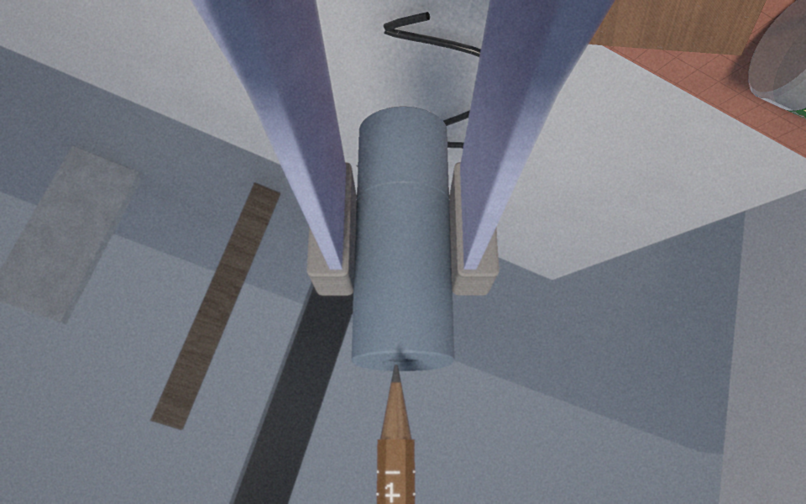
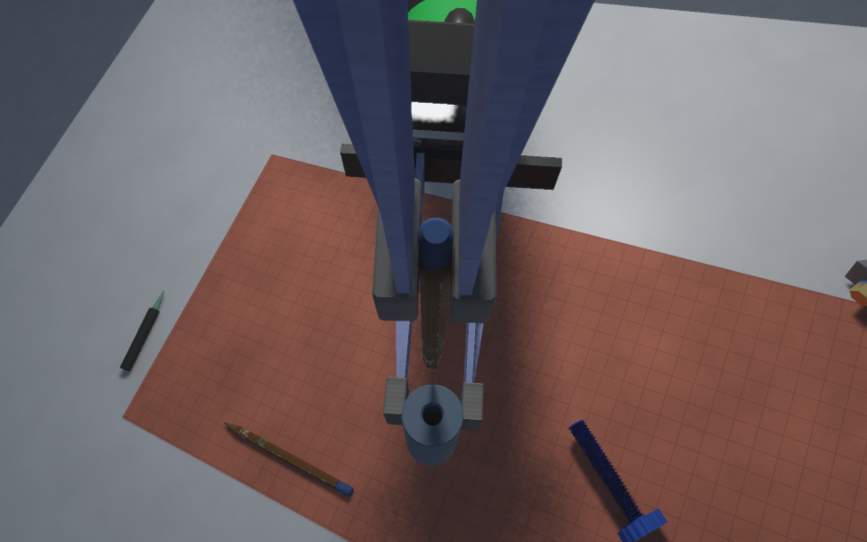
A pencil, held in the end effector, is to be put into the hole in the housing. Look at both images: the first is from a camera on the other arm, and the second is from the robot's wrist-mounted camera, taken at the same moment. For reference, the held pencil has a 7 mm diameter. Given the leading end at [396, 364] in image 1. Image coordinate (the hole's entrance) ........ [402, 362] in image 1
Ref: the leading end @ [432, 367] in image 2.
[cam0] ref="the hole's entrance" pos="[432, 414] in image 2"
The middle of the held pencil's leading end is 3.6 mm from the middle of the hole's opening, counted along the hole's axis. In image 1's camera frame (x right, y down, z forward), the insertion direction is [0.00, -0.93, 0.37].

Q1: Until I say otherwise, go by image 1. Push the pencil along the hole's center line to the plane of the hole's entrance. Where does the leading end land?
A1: [396, 346]

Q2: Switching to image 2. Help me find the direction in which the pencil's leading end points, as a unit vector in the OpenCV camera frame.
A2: [-0.01, 0.36, 0.93]

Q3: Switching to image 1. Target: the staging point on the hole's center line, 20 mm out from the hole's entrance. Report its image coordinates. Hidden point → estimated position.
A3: [402, 457]

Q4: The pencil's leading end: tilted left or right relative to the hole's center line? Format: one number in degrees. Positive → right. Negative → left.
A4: 0

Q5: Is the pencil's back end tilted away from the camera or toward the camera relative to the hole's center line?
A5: away

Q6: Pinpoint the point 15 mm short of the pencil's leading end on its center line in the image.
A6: [395, 446]

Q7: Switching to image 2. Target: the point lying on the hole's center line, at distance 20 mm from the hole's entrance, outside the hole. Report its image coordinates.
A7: [432, 403]

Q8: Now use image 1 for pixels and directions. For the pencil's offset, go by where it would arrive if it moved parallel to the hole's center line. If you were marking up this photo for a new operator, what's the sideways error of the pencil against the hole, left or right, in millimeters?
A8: Left, 1 mm

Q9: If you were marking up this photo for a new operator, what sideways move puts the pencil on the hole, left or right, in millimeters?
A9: Right, 1 mm

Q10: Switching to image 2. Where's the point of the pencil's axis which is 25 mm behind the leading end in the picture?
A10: [432, 352]

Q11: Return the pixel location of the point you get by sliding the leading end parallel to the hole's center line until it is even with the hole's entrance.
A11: [432, 370]

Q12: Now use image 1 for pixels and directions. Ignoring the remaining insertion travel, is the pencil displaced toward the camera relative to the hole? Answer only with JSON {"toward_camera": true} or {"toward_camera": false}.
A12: {"toward_camera": true}

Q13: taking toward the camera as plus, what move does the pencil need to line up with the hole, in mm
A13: -17 mm
